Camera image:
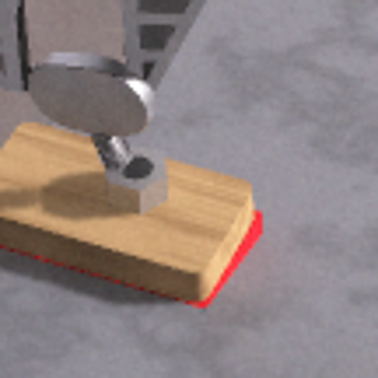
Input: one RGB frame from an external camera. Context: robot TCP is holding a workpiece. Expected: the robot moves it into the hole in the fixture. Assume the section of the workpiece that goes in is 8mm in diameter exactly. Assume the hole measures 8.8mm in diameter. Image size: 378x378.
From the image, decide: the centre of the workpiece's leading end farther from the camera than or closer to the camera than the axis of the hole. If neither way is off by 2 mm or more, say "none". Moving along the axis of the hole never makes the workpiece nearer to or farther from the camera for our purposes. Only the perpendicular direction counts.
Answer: none
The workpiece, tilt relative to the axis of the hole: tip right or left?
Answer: Right
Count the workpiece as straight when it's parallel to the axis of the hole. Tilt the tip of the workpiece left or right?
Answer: Left
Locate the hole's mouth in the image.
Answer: (135, 167)
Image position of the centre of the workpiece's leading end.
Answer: (117, 159)
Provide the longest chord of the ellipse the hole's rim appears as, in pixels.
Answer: 35 px
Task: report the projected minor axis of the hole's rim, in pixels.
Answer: 24 px
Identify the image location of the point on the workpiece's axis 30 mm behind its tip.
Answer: (81, 73)
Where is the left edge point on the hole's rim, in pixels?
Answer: (118, 168)
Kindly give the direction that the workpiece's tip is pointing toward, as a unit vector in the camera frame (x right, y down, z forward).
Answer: [0.32, 0.72, 0.62]
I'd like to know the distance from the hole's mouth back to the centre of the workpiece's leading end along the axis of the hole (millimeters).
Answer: 2 mm
